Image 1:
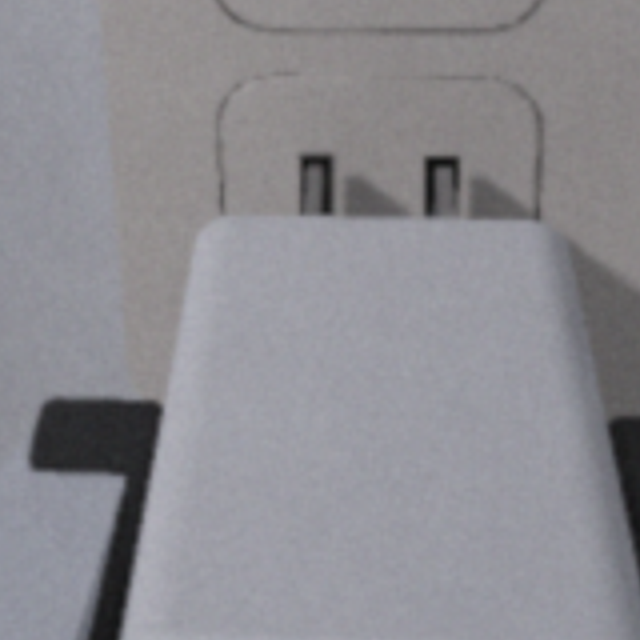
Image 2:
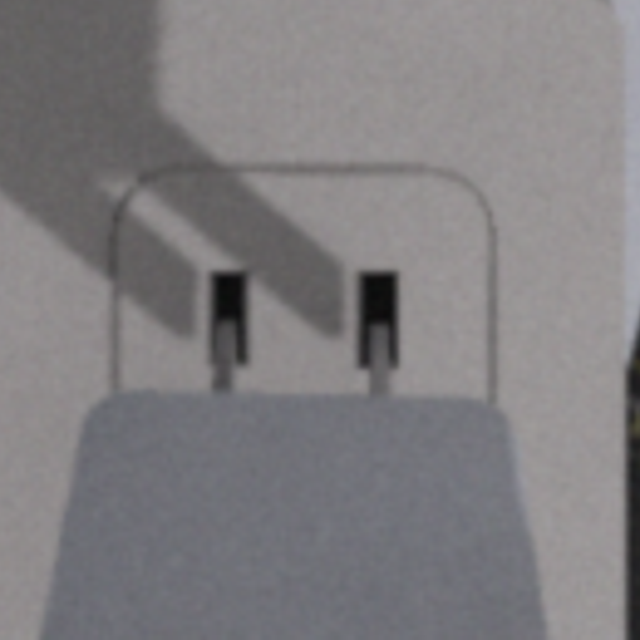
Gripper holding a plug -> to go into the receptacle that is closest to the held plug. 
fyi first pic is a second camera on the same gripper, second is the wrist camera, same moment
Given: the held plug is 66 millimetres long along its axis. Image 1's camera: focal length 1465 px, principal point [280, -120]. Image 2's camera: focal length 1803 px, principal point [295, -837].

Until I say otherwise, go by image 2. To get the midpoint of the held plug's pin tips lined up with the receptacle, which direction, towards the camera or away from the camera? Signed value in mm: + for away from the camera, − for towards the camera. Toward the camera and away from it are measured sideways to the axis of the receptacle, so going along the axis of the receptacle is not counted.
-1.6

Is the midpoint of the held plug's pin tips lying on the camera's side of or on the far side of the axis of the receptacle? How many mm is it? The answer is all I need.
1.6 mm to the far side

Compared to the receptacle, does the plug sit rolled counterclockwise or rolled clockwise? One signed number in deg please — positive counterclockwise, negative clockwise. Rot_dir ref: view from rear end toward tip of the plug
-0.5

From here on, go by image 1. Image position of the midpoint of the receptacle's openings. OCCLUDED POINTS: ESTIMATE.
[379, 190]

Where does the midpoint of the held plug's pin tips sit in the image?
[378, 191]

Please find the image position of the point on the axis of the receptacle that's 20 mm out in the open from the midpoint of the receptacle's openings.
[377, 312]

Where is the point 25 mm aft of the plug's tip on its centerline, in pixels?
[380, 357]

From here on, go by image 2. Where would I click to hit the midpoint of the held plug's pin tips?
[303, 358]

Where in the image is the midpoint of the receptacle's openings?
[303, 319]

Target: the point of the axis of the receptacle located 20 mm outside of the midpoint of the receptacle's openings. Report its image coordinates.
[302, 493]

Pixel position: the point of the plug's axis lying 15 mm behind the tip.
[299, 487]

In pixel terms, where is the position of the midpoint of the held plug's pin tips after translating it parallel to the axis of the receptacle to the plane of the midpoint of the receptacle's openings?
[303, 337]

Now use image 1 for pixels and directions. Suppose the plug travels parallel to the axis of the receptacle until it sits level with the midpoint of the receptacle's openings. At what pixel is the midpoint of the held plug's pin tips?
[379, 177]
